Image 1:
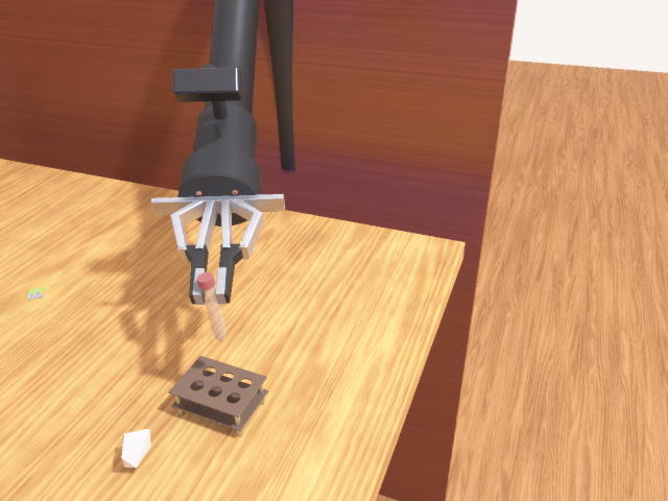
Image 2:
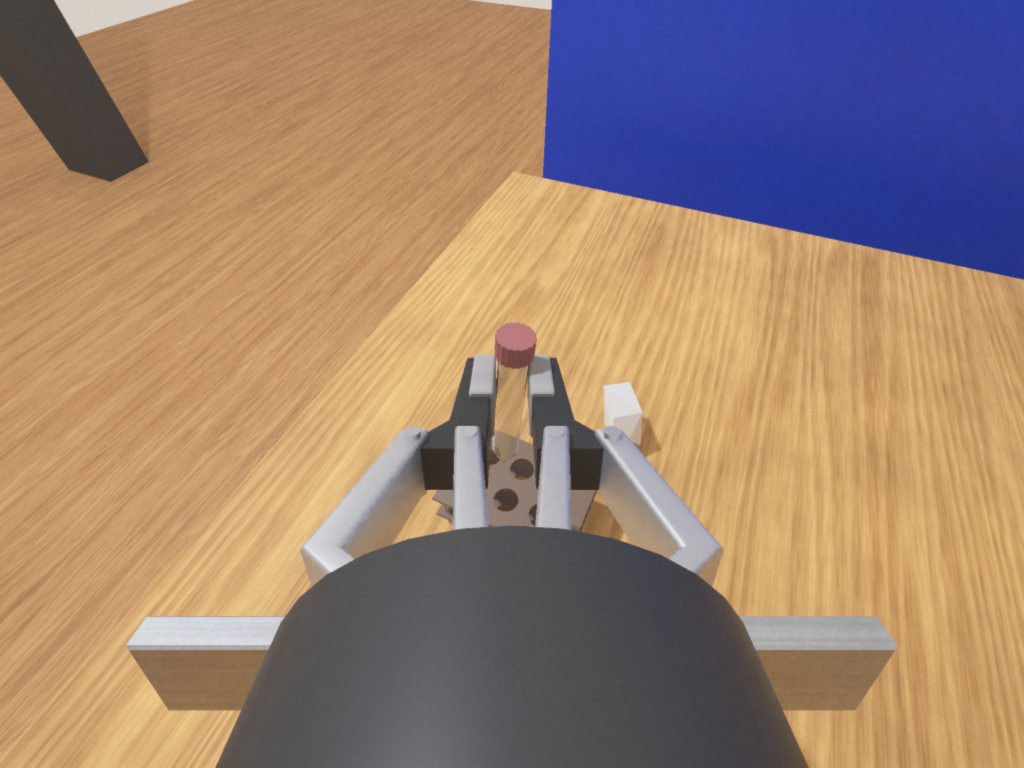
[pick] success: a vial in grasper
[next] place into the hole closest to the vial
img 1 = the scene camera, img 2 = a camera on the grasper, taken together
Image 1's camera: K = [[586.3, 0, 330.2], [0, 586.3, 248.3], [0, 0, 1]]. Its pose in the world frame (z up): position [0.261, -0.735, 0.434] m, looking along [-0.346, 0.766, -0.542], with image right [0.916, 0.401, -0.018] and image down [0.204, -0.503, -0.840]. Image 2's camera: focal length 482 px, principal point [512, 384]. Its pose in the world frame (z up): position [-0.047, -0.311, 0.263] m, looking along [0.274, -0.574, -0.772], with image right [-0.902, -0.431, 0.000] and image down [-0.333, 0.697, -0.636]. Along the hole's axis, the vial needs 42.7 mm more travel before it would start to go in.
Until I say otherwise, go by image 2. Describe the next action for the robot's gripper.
Swing the vial's top 4° left and 2° to the near side, pivoting on its tip. Shift the vial 1.7 mm to the far side. Then push it straight in.
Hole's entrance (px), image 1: [226, 377]
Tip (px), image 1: [221, 341]
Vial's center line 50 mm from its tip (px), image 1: [210, 299]
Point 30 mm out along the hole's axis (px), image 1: [222, 353]
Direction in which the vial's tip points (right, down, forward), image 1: [0.08, 0.81, 0.58]
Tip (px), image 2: [504, 460]
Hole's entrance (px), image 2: [505, 499]
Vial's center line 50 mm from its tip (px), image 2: [511, 385]
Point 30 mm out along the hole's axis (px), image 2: [505, 470]
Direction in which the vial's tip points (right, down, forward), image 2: [-0.07, 0.67, 0.74]
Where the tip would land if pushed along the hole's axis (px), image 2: [505, 502]
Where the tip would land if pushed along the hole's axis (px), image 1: [227, 375]
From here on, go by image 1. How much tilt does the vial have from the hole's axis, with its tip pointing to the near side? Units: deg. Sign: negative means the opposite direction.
-1
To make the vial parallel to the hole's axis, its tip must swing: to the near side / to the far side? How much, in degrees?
Near side, 1°
